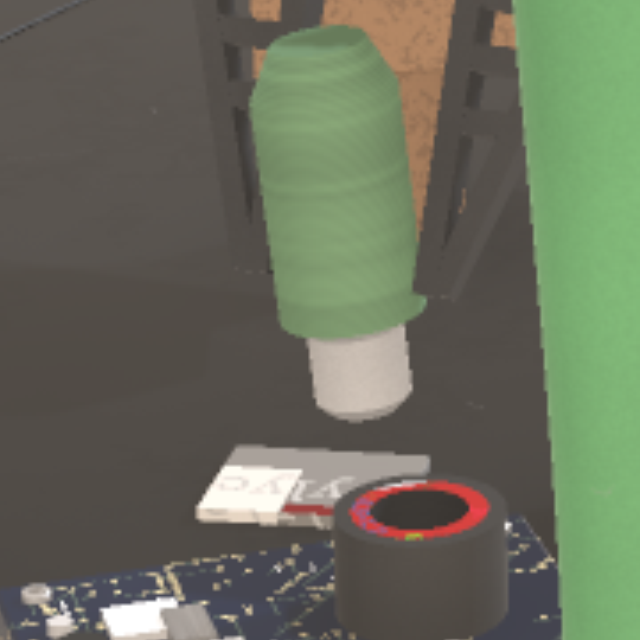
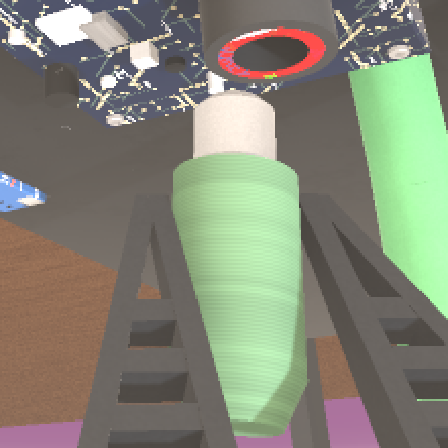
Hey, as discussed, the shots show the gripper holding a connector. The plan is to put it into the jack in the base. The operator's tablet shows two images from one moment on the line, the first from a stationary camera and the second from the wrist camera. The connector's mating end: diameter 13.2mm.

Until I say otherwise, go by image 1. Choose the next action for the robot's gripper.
Tilt the connector's back end 5° right and 2° toward the camera, pivoting on its tip. Shift the connector 6.9 mm right and 7.4 mm toward the camera. Then slide it straight in.
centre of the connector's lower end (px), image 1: (365, 407)
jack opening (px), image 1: (419, 509)
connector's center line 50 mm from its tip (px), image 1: (318, 54)
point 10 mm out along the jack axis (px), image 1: (417, 442)
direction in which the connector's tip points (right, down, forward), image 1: [0.18, 0.87, 0.47]
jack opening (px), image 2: (270, 54)
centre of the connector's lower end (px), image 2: (234, 102)
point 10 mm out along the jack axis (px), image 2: (277, 103)
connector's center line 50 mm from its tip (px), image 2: (236, 414)
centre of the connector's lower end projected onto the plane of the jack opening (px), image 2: (226, 40)
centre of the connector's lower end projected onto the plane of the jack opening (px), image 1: (368, 489)
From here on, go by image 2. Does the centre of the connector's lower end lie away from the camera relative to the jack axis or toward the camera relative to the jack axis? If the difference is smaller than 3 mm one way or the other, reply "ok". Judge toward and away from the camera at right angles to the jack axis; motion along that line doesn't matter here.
toward
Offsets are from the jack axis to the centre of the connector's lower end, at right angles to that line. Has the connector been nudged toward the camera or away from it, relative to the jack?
Toward it
